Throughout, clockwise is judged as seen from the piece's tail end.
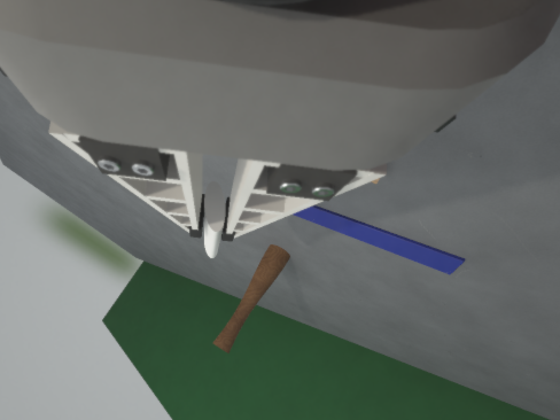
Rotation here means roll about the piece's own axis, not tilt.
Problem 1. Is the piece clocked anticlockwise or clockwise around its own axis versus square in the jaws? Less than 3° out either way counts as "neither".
Anticlockwise
